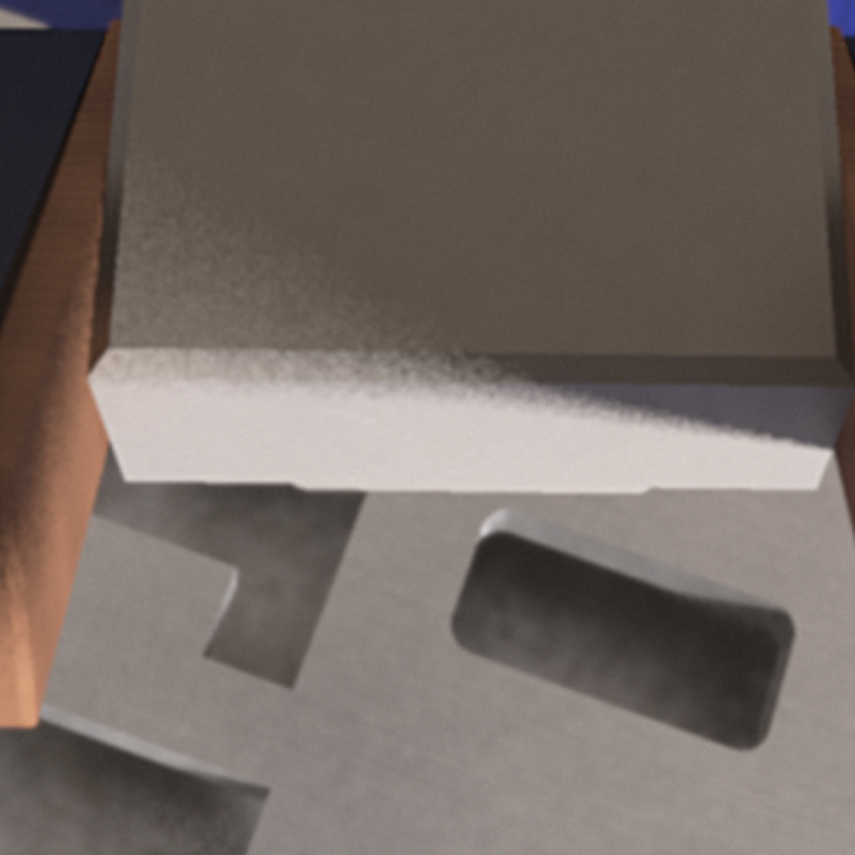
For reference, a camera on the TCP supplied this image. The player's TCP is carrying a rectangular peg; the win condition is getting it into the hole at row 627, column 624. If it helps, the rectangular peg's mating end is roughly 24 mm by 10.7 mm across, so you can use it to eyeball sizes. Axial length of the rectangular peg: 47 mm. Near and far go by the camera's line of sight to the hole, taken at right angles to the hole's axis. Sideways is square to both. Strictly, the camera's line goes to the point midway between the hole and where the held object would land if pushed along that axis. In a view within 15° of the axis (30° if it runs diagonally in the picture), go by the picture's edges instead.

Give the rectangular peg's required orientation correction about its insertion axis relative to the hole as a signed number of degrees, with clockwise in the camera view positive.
18°

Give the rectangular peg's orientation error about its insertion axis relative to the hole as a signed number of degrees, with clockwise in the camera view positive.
-18°

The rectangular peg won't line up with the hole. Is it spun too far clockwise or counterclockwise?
It's spun 18° too far counterclockwise.

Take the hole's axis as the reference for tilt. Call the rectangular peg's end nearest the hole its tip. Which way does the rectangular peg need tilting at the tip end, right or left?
Left

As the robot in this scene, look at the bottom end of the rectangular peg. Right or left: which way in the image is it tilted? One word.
right

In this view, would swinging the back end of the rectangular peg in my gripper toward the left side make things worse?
Yes

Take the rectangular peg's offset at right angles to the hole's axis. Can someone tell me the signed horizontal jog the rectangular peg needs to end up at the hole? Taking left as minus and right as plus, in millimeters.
+16 mm
